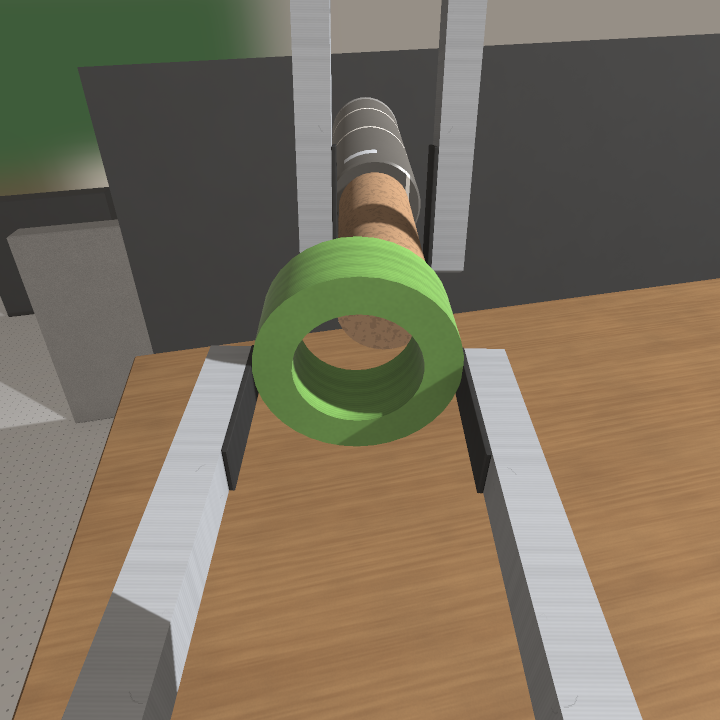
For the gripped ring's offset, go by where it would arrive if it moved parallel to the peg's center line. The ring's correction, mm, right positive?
6.4 mm
